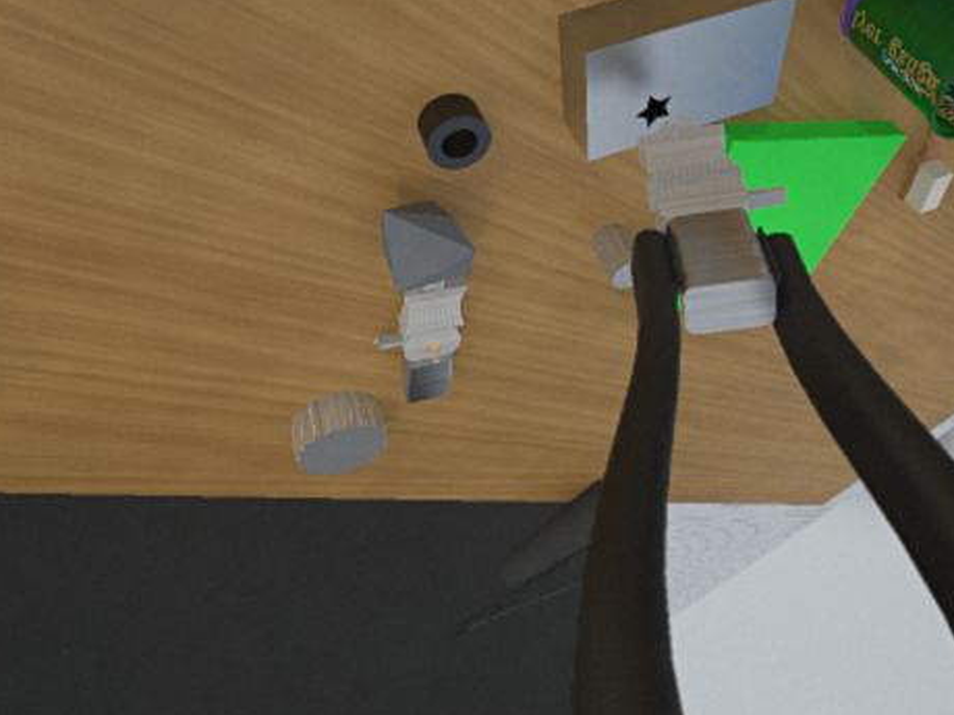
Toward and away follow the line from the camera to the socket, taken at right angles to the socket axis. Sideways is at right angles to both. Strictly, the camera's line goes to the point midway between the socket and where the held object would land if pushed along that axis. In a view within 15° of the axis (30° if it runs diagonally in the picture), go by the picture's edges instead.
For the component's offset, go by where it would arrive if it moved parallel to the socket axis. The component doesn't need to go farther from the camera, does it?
Yes, it does.
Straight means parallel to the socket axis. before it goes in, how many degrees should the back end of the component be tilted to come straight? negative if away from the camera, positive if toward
-21.2°
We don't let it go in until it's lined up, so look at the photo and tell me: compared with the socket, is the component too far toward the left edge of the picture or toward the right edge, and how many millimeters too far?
Toward the right edge, 2.4 mm
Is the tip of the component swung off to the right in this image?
Yes.
